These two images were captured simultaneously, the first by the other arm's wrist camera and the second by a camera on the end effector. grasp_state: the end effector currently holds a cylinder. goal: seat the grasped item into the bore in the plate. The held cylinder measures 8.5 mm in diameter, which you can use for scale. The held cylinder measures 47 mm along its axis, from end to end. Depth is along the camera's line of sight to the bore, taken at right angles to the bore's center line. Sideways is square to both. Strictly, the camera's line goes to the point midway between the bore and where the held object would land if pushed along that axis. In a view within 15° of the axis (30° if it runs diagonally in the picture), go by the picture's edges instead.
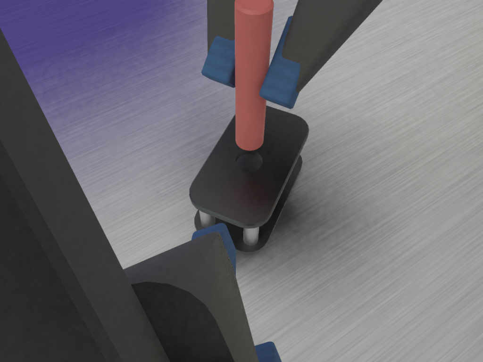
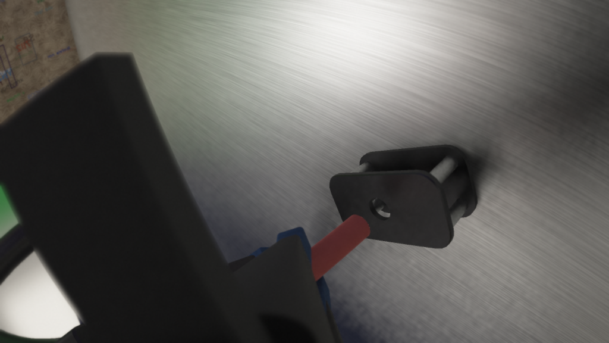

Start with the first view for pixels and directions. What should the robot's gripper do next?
It's lined up and straight, so push it straight in.
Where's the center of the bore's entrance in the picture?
[249, 160]
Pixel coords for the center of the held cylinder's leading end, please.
[249, 141]
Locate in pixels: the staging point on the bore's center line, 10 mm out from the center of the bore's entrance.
[249, 141]
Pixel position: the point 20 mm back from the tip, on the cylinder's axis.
[251, 92]
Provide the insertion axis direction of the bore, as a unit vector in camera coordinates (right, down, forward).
[0.00, 0.56, 0.83]
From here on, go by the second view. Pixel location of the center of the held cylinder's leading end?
[360, 224]
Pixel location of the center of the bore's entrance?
[379, 209]
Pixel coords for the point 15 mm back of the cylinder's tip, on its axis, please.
[328, 251]
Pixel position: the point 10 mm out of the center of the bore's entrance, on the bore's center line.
[360, 225]
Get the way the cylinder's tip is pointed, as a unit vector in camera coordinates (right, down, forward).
[0.72, -0.45, 0.53]
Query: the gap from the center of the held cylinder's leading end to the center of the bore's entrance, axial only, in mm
9.9
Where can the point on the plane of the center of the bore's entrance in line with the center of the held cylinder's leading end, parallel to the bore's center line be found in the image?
[379, 209]
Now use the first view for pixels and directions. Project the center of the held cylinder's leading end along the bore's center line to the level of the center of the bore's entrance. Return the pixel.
[248, 160]
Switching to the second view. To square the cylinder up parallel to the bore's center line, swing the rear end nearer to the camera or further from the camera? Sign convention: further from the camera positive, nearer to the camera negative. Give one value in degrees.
0
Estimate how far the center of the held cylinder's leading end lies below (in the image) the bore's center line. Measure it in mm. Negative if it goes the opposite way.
-0.1
